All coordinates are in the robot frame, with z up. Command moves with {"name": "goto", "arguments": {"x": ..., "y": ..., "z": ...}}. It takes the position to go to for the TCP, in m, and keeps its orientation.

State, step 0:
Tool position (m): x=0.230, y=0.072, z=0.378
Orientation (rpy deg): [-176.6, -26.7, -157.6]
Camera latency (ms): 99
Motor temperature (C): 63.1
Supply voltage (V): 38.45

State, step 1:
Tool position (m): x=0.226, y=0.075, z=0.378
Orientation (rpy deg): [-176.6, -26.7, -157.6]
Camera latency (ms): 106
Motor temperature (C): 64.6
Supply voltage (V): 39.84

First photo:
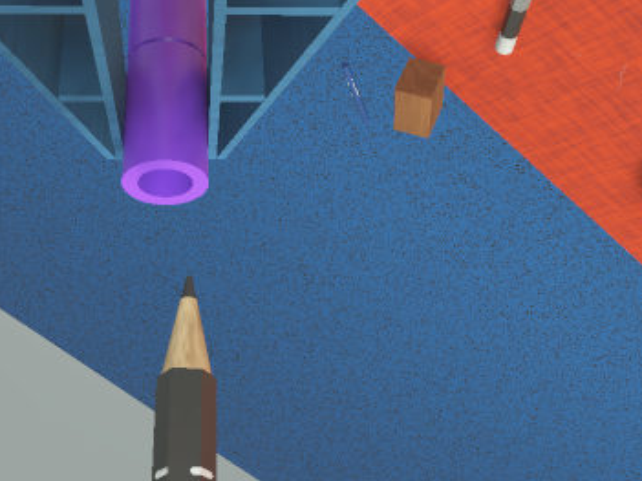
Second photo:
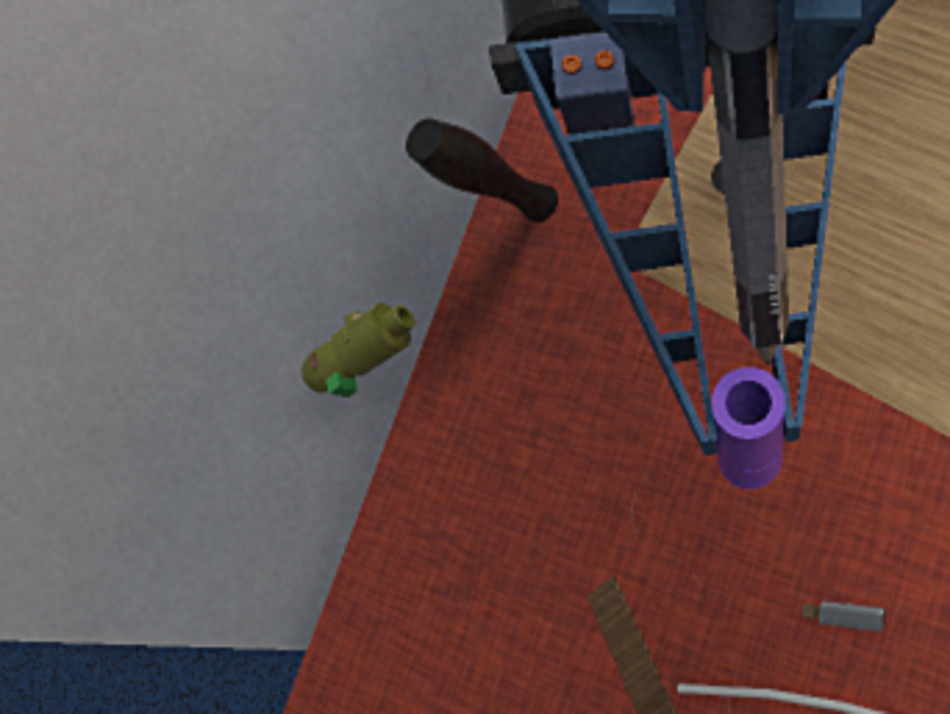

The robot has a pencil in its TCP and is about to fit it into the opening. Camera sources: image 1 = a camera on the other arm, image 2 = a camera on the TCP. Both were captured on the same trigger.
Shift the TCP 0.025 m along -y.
{"name": "goto", "arguments": {"x": 0.226, "y": 0.050, "z": 0.378}}

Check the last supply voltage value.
39.84 V

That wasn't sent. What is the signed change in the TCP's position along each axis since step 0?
x=-0.004, y=0.003, z=0.000
